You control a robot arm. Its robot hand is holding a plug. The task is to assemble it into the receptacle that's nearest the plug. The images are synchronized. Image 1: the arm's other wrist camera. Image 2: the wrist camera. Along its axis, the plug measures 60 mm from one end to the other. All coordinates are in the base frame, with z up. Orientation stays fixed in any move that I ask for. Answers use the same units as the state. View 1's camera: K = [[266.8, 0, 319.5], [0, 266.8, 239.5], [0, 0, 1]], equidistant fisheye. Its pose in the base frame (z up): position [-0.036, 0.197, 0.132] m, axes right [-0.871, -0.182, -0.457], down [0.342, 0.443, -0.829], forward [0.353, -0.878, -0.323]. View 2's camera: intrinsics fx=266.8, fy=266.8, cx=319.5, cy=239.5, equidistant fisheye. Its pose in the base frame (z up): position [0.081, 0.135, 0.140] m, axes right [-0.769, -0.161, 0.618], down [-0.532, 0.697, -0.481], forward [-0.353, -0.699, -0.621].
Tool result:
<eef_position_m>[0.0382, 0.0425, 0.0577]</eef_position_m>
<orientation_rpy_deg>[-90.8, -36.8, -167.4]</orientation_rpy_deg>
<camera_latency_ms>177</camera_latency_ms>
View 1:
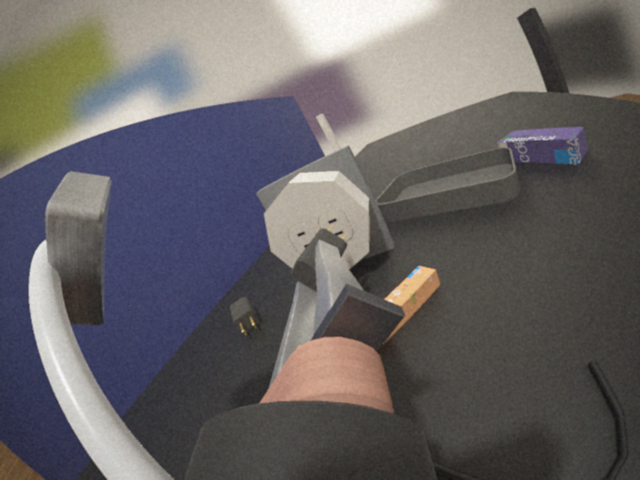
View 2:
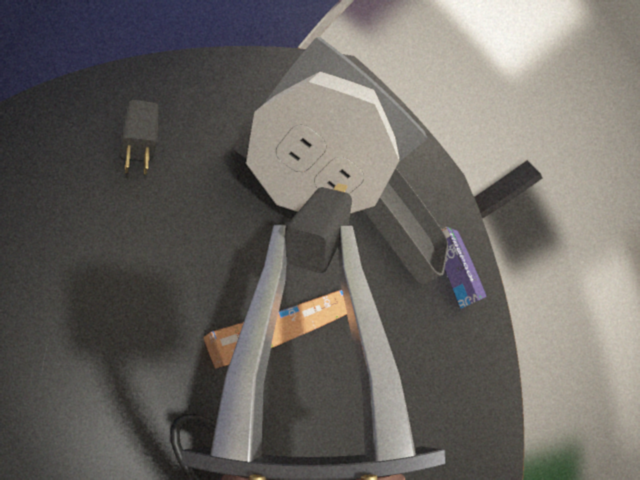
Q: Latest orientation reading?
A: [-90.8, -36.8, -167.4]

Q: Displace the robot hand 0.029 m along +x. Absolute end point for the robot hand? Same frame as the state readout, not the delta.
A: [0.0672, 0.0425, 0.0577]
